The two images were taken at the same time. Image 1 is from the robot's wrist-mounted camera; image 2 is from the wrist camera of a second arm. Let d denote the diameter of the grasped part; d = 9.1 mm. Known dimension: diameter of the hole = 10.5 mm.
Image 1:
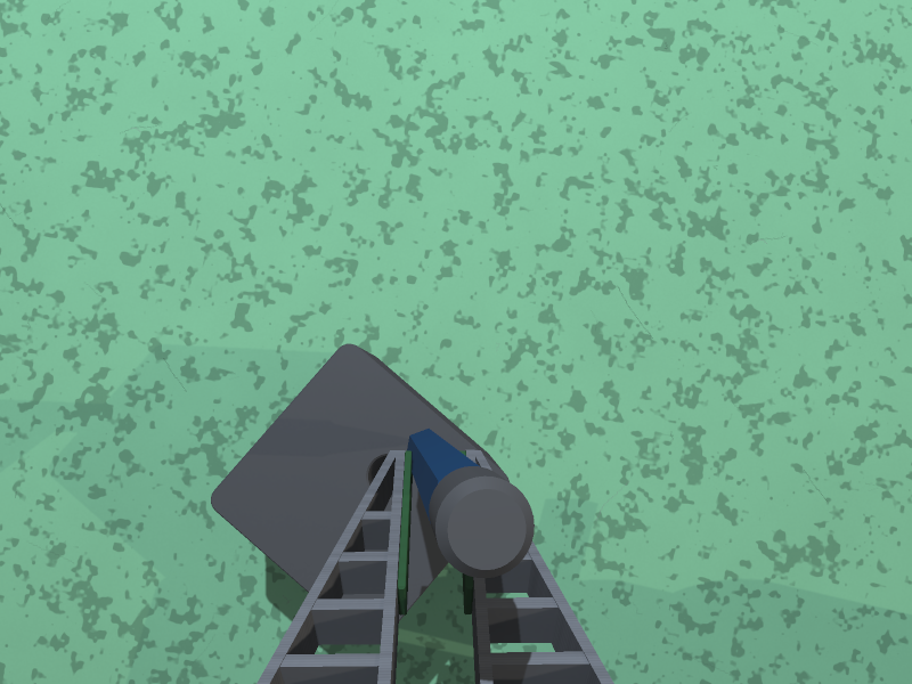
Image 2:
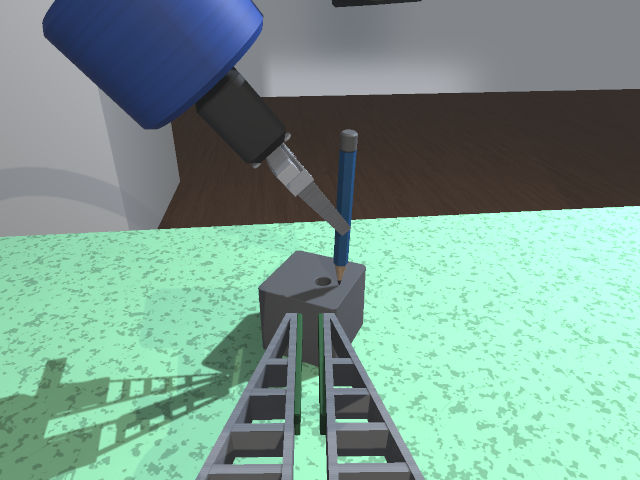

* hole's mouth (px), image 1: [388, 476]
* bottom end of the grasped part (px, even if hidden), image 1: [420, 442]
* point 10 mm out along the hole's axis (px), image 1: [385, 482]
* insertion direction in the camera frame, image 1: [-0.02, 0.06, 1.00]
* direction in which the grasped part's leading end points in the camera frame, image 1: [-0.11, 0.07, 0.99]
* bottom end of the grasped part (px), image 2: [339, 284]
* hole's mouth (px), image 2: [322, 281]
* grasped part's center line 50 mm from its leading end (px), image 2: [343, 215]
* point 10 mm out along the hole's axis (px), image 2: [322, 267]
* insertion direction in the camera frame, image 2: [0.00, 0.89, 0.46]
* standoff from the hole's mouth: 0.7 mm
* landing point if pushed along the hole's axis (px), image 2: [339, 285]
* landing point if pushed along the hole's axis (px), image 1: [420, 442]
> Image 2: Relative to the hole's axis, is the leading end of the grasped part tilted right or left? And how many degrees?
left, 2°
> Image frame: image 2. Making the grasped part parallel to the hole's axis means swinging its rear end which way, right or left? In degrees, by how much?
left, 2°
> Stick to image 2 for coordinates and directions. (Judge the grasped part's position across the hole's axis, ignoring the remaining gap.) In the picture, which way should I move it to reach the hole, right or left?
left
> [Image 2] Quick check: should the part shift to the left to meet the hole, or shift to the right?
It should shift to the left.
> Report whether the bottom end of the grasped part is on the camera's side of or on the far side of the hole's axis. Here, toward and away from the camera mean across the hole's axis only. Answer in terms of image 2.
camera's side
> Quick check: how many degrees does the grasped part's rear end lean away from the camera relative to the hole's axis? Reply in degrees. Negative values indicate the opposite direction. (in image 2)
-4
